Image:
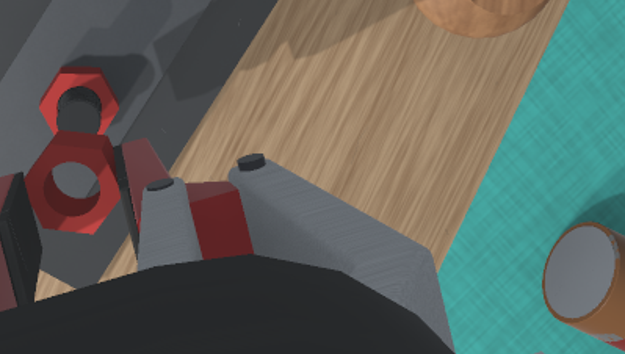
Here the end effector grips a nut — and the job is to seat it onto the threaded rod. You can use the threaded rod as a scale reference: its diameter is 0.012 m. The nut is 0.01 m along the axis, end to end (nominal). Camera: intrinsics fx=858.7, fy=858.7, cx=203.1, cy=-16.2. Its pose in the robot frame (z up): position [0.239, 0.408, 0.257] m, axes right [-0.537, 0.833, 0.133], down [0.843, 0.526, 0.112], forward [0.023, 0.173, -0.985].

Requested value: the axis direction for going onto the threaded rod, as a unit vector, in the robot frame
[0.00, 0.00, -1.00]
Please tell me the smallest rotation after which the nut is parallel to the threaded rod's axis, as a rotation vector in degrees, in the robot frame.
[-7, -6, 0]
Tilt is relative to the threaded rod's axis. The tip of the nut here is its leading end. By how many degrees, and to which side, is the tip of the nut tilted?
9° to the right
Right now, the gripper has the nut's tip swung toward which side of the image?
Right
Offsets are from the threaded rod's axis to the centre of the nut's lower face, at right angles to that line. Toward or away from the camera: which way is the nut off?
Away from the camera
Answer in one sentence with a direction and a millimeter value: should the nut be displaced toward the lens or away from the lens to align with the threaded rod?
It should be displaced 3.7 mm toward the lens.
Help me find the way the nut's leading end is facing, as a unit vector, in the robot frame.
[-0.11, 0.11, -0.99]
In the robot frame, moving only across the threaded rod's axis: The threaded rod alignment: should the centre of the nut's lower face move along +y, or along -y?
-y
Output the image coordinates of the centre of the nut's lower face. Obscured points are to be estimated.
(79, 172)
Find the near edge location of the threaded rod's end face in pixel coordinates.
(79, 100)
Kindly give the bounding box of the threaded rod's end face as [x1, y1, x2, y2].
[56, 100, 100, 143]
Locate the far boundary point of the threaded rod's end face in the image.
(78, 143)
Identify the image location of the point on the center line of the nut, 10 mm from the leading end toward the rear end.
(72, 189)
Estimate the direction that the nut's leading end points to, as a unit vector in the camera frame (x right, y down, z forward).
[0.02, -0.14, 0.99]
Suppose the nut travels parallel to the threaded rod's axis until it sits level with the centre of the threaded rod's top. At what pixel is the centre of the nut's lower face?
(80, 135)
